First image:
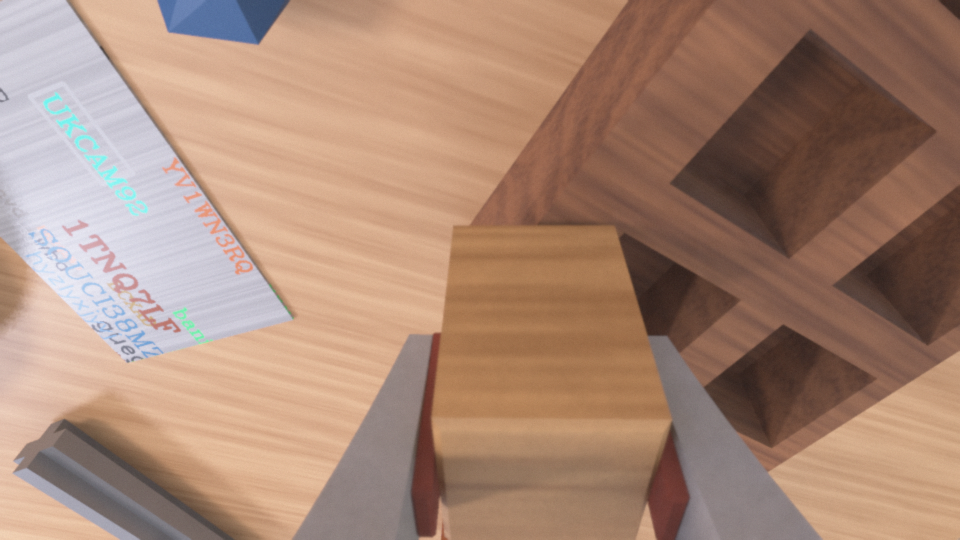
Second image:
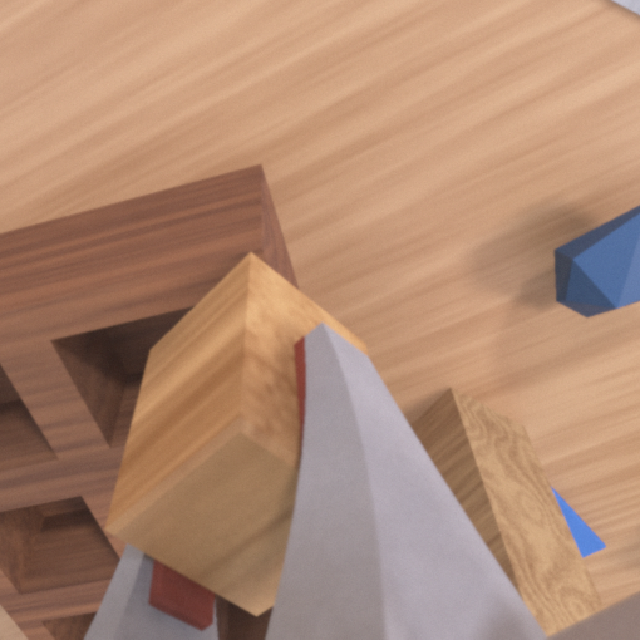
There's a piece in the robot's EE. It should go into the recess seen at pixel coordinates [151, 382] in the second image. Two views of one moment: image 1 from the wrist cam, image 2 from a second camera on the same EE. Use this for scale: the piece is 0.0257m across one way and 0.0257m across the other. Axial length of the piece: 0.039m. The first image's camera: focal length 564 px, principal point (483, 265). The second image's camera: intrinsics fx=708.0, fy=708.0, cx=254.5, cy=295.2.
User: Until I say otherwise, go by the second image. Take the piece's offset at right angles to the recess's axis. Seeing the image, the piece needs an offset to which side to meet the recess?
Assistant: The left
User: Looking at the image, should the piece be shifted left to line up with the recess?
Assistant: Yes
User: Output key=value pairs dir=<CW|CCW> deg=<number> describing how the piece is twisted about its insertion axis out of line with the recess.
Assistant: dir=CCW deg=32
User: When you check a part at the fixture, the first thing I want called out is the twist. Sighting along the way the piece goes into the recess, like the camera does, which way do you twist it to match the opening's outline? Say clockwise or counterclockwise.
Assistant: clockwise
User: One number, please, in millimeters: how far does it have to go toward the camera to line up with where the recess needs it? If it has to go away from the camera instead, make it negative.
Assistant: -11.2 mm
